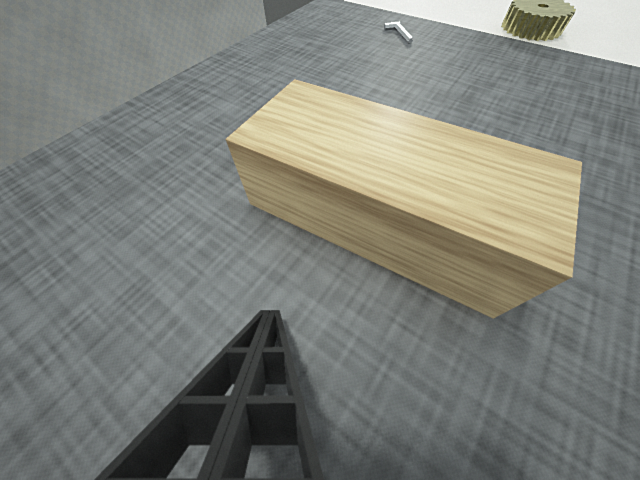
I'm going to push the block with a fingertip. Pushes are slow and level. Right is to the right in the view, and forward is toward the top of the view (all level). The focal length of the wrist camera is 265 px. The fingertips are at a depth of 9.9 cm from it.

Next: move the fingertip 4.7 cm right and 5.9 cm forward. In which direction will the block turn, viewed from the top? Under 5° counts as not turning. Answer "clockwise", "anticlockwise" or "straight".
clockwise

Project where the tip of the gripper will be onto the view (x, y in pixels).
(378, 199)

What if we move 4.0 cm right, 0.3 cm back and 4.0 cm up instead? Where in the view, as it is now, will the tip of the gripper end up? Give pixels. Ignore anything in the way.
(406, 287)

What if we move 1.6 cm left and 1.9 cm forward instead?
(236, 274)

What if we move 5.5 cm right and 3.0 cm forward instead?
(404, 250)
